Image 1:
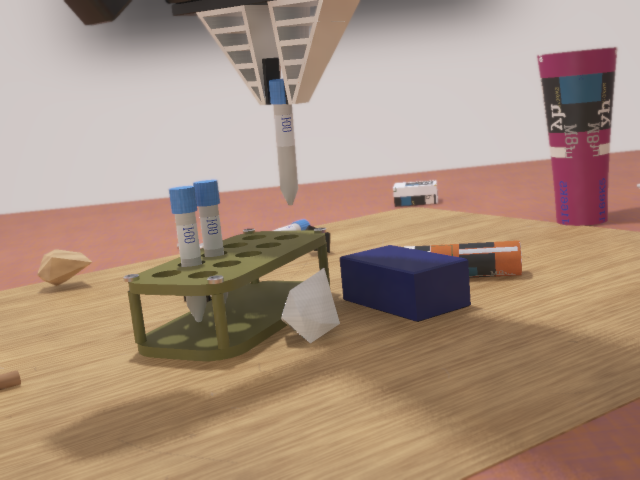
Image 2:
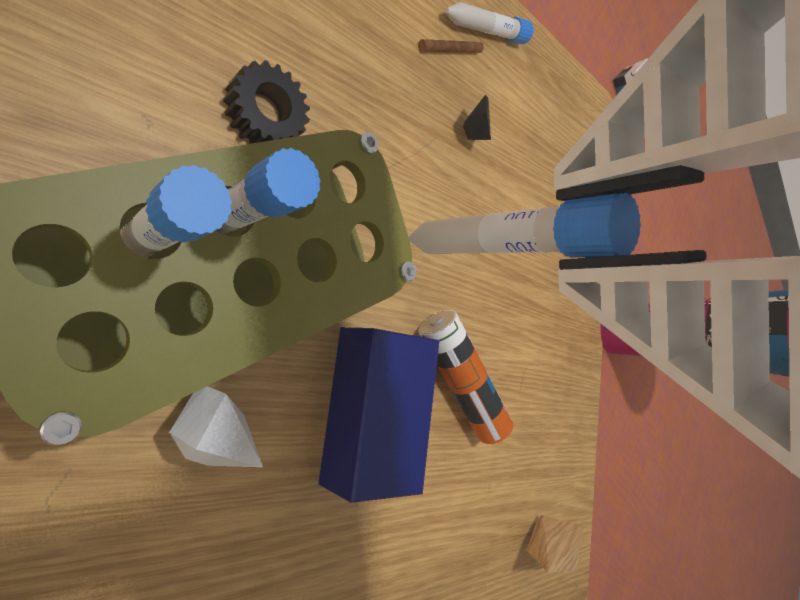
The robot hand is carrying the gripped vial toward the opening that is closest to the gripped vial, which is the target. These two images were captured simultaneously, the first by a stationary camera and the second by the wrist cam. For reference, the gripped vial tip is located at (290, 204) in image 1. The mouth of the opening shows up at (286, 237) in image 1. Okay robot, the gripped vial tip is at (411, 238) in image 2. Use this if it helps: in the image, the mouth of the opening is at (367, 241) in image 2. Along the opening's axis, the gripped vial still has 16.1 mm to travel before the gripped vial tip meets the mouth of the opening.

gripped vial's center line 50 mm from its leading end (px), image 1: (282, 106)
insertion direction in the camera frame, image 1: [0.10, 0.98, 0.20]
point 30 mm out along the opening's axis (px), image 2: (433, 226)
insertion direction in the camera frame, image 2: [-0.64, 0.03, 0.77]
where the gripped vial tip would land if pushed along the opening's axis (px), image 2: (378, 245)
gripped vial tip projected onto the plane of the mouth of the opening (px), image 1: (293, 235)
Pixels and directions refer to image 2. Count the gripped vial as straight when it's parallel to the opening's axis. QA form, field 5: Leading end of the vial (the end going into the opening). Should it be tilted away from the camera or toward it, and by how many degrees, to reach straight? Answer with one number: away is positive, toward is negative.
-5°
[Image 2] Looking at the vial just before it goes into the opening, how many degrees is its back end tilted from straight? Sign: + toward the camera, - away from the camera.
+5°
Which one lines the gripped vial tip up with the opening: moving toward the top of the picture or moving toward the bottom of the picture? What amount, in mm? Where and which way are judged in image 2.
up, 1.9 mm
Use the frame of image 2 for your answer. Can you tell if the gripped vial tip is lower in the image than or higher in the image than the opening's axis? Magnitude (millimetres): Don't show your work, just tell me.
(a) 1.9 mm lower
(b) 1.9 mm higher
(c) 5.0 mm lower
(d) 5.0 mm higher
a
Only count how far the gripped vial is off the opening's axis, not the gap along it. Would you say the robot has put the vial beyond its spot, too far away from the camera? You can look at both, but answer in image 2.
Yes
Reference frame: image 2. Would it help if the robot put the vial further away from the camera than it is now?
No
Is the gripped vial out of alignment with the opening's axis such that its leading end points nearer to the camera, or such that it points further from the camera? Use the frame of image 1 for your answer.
further
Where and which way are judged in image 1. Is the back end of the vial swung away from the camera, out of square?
No
